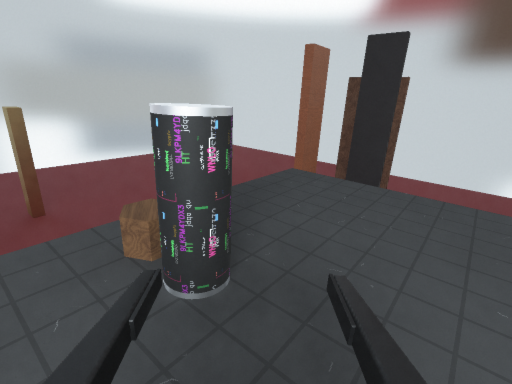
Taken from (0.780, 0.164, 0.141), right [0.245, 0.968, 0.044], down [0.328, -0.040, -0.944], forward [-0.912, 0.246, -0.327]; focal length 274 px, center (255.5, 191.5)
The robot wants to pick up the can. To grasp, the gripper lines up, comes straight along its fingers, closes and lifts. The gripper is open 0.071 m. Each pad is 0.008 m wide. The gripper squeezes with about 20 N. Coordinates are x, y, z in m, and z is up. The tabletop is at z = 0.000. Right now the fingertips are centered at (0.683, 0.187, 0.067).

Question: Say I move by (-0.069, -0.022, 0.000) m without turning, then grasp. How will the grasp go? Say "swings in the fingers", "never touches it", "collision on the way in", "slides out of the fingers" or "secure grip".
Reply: never touches it

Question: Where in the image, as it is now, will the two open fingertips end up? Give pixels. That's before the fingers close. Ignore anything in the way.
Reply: (133, 215) and (245, 219)

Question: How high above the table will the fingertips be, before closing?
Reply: 0.067 m

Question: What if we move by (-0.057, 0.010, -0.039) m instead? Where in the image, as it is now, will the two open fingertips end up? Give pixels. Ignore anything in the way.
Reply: (187, 272) and (292, 275)

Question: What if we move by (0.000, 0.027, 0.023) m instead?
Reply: (225, 224) and (391, 230)

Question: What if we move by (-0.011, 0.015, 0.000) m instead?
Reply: (196, 259) and (344, 263)
